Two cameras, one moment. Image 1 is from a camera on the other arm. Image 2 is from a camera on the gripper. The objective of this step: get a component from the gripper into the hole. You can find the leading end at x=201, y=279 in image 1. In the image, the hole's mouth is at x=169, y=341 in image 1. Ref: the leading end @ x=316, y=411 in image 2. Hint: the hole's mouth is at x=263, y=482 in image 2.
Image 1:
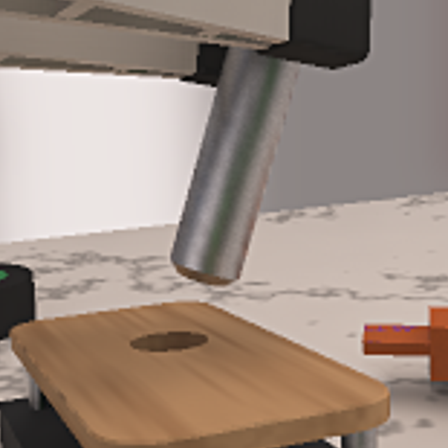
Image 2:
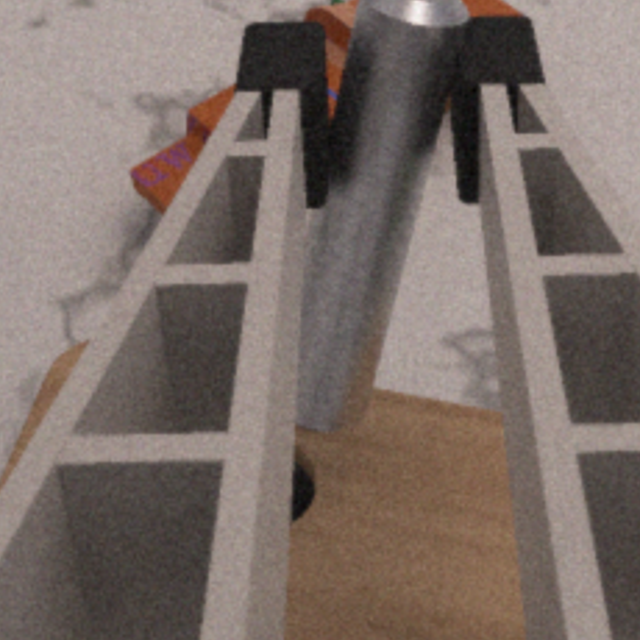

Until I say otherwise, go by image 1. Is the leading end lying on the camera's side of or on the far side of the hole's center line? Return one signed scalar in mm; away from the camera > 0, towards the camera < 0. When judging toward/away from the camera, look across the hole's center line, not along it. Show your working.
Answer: Image 1: leading end at x=201, y=279, hole at x=169, y=341
Image 2: leading end at x=316, y=411, hole at x=263, y=482
Let g be the gap along the axis, d the offset away from image 1's camera, and s the offset to the right in image 1
s ≈ 6.5 mm
In image 1 it looks 10.3 mm out along the axis: 0.97 g + 0.23 d = 10.3
In image 2 it looks 6.7 mm across the axis (right is positive): -0.85 d + 0.52 s = 6.7
Solving: g = 11.5 mm, d = -3.9 mm
Answer: -3.9
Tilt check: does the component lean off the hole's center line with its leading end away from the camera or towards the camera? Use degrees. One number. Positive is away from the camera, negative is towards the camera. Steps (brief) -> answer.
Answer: If it were straight, the component would be seen about 80° from end-on
It's seen about 82° from end-on
Its rear end leans 82 - 80 = 2° away from the camera, so its leading end points towards the camera
Answer: -2
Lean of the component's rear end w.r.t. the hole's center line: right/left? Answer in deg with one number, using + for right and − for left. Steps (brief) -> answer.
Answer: Leading end at x=201, y=279
30 mm back along its center line: x=248, y=112
If it were straight, that would be at x=190, y=106
The difference has a component of 58.2 px right
At about 5.82 px/mm, that's 58.2 / 5.82 = 10.0 mm
Its rear end leans asin(10.0 / 30) = 19° that way, so its leading end points left
Answer: 19
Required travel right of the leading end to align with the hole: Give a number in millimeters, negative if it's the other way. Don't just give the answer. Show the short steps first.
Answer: Leading end at x=201, y=279, hole at x=169, y=341
Gap along the axis ≈ 11.6 mm
Pushed straight in, it lands at x=205, y=344
Its miss has a component of 36.6 px right
Scale that way ≈ 5.59 px/mm
Offset = 36.6 / 5.59 = 6.5 mm
Answer: -6.5
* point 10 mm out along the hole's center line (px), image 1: x=165, y=286
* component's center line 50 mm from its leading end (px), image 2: x=398, y=72
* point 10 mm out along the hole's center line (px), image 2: x=264, y=441
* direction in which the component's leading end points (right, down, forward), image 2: [-0.20, 0.89, 0.41]
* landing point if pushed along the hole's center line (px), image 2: x=313, y=459
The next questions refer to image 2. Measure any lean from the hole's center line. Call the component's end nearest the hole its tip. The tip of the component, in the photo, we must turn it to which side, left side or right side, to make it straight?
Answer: right
